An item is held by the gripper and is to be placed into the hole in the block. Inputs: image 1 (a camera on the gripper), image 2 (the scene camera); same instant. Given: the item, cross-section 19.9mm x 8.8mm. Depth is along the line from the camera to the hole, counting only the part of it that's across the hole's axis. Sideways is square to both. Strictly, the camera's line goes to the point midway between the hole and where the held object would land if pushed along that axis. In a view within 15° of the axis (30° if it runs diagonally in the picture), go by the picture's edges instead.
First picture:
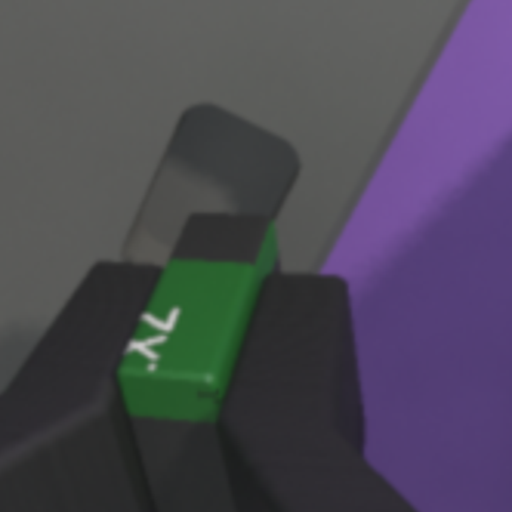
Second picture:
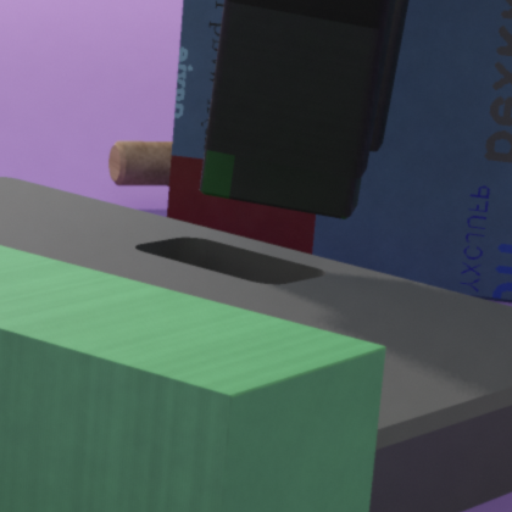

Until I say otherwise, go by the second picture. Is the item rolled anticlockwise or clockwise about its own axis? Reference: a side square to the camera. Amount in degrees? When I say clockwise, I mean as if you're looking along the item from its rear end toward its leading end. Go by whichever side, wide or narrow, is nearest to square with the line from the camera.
clockwise, 8°
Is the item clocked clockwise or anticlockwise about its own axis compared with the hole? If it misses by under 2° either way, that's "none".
anticlockwise
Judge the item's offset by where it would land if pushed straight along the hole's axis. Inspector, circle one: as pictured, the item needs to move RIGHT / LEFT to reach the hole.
Left
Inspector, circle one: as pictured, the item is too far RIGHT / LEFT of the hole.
Right
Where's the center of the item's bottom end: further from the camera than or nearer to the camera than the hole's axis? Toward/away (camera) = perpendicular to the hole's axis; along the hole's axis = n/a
further
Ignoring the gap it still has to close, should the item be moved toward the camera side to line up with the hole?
Yes
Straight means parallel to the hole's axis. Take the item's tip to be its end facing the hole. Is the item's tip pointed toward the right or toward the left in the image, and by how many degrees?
Toward the left, 3°
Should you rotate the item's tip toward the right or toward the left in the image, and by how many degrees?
Toward the right, 3°
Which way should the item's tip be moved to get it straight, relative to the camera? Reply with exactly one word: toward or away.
toward
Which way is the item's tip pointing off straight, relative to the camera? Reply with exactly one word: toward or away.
away
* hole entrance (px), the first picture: (206, 213)
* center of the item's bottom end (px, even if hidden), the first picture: (243, 293)
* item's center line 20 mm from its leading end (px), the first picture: (197, 426)
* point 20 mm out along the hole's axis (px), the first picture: (158, 320)
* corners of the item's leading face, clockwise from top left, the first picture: (192, 213), (270, 216), (292, 366), (220, 362)
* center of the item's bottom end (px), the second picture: (278, 200)
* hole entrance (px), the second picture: (229, 259)
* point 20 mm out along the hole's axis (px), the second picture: (242, 106)
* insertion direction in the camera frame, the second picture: [-0.09, 0.97, 0.24]
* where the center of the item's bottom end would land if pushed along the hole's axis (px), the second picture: (273, 256)
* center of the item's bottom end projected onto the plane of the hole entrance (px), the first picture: (257, 254)
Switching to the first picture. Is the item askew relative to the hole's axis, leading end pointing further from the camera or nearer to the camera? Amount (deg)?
nearer, 4°
